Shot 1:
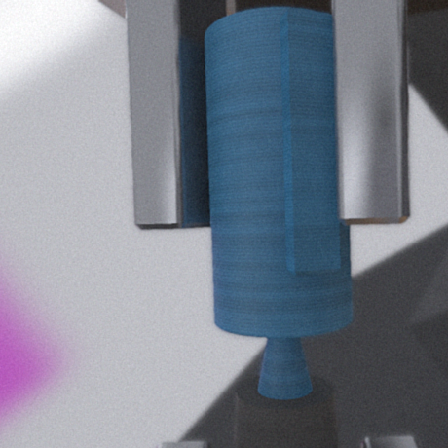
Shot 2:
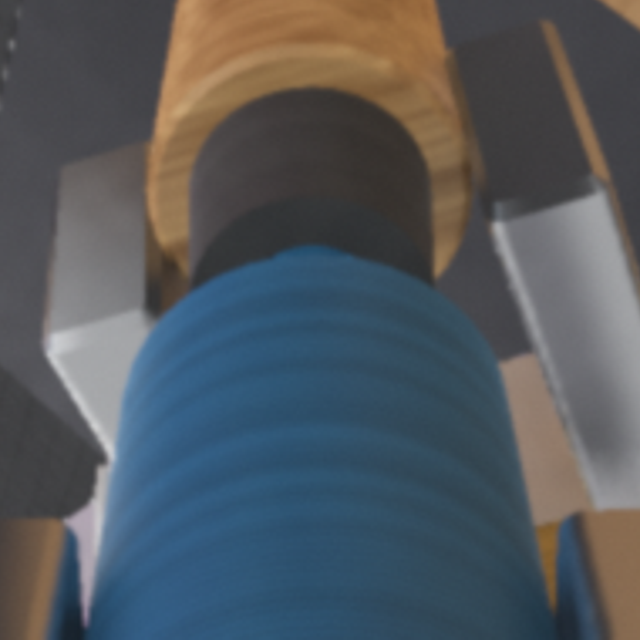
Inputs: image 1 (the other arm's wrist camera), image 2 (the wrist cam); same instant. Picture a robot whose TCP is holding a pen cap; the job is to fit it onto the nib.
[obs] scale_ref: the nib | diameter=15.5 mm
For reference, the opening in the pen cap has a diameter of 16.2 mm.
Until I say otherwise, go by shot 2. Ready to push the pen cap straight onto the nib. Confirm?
Yes. It's lined up and straight, so push it straight on.
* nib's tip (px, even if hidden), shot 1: (283, 333)
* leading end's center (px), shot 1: (283, 320)
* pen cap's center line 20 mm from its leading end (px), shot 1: (279, 178)
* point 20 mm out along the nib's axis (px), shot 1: (279, 192)
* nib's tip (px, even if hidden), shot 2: (314, 396)
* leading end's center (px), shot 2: (314, 420)
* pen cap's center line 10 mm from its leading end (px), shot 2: (318, 570)
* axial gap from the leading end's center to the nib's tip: 2 mm
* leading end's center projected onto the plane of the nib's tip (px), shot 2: (314, 396)
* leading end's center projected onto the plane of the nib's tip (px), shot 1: (283, 333)
